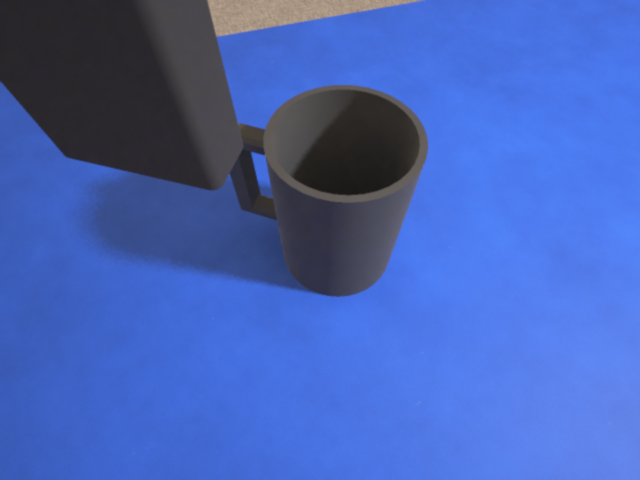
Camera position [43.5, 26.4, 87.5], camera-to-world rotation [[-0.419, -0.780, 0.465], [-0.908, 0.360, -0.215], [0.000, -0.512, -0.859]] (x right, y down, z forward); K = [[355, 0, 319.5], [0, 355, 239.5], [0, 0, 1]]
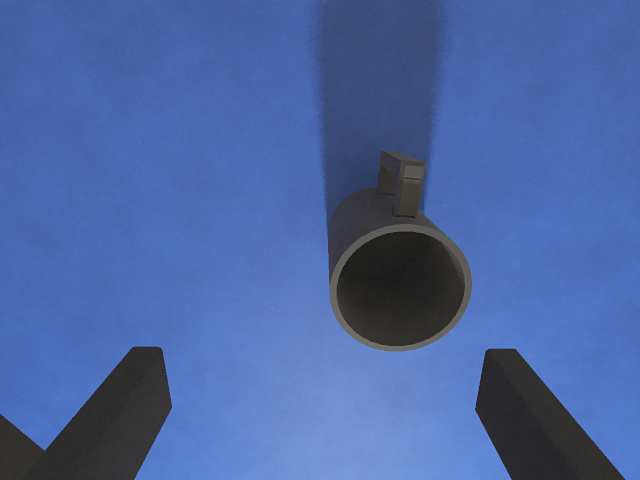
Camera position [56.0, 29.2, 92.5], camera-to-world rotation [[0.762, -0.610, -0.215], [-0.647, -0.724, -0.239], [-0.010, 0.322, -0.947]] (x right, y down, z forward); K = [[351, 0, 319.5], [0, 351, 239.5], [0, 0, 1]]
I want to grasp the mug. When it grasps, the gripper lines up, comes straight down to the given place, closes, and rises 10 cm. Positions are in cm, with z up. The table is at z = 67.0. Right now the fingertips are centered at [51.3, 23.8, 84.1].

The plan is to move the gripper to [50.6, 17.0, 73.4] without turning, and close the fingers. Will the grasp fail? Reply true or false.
true

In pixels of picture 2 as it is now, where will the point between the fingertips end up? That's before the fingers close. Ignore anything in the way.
[383, 334]

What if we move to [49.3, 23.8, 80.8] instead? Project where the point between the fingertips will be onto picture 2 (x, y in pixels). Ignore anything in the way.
[283, 348]

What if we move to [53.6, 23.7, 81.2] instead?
[372, 290]

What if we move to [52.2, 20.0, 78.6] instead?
[389, 338]

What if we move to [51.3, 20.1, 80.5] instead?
[379, 374]

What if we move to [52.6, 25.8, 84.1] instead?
[309, 308]

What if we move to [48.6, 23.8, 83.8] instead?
[258, 417]

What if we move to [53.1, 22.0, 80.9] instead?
[386, 325]

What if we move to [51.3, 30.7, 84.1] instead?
[139, 200]
